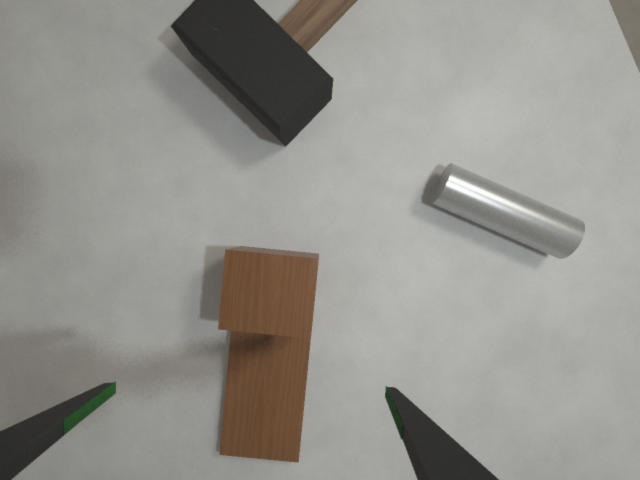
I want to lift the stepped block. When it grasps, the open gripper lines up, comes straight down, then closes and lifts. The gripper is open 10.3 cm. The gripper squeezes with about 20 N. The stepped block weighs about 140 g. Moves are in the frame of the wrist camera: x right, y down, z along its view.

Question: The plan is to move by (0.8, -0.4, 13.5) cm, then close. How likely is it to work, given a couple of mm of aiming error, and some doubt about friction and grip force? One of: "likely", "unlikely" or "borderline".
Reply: likely

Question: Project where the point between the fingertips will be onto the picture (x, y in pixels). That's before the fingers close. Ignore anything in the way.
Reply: (294, 314)

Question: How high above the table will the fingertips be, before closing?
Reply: 2.4 cm
